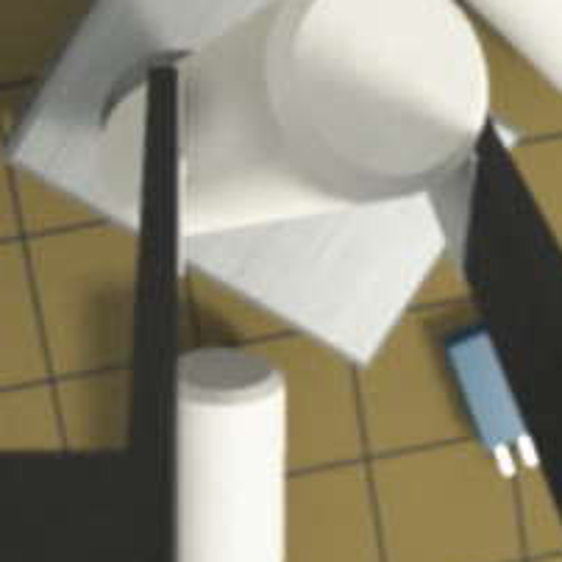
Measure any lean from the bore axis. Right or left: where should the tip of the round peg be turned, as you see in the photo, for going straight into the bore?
right
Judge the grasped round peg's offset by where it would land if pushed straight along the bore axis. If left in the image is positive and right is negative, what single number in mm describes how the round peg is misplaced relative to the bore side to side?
+2 mm
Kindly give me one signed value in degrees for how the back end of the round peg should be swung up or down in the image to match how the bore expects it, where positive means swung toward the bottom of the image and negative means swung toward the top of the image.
+19°
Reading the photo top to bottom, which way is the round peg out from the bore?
Toward the bottom
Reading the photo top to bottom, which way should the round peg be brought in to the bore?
Toward the top
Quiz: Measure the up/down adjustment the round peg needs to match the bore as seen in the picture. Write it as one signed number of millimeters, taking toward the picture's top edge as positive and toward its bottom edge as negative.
+3 mm
